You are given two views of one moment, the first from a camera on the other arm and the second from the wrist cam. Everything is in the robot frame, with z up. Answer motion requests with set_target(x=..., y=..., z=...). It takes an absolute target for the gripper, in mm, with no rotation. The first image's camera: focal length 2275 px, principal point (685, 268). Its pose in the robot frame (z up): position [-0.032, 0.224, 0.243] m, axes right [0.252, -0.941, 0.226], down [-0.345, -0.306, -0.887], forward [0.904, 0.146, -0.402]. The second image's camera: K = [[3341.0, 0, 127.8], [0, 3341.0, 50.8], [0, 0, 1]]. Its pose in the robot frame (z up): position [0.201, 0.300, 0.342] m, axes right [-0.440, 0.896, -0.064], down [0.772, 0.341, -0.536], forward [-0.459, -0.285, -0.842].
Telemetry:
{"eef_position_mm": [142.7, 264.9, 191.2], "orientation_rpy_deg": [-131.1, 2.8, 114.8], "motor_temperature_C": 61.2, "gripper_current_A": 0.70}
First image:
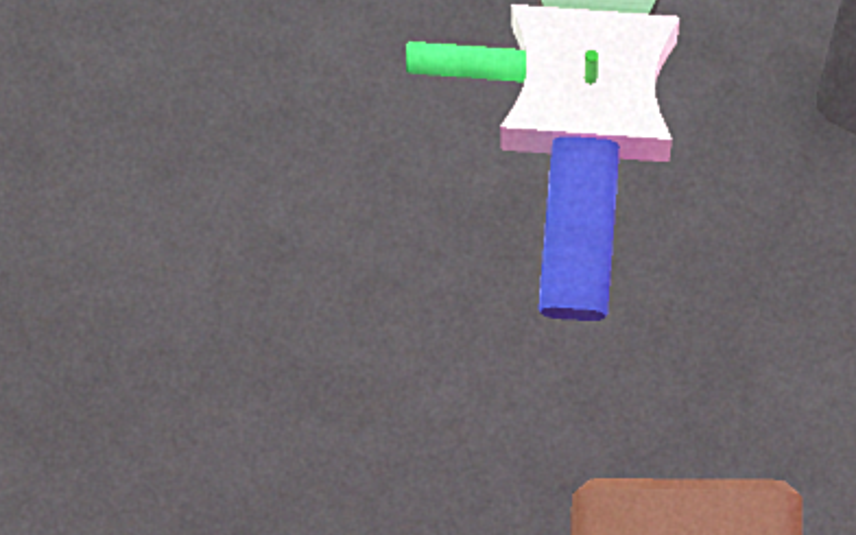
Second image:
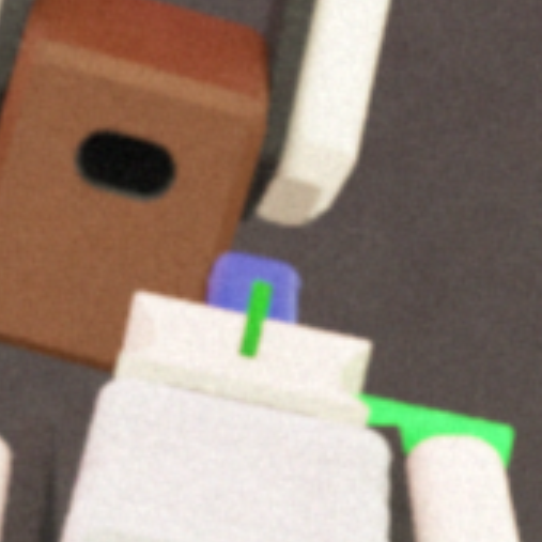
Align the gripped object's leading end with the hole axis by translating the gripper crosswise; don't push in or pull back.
set_target(x=144.6, y=256.8, z=193.2)

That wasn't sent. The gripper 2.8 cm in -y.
set_target(x=142.7, y=236.9, z=191.2)
